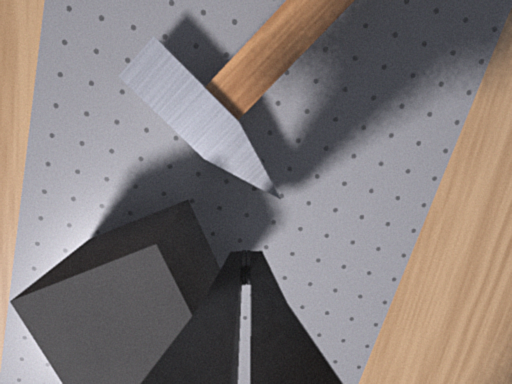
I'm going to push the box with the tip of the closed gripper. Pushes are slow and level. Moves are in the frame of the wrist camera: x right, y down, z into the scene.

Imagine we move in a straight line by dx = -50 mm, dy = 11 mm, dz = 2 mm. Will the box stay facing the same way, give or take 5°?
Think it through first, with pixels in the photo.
The push goes from (246, 259) to (138, 283).
In the photo, it goes mostly left.
The center of mass is at (141, 290). Projected to the push's height, it's at (134, 301).
The push's line passes above the center of mass.
Pushing left, above the center of mass, turns it counterclockwise.
Answer: No
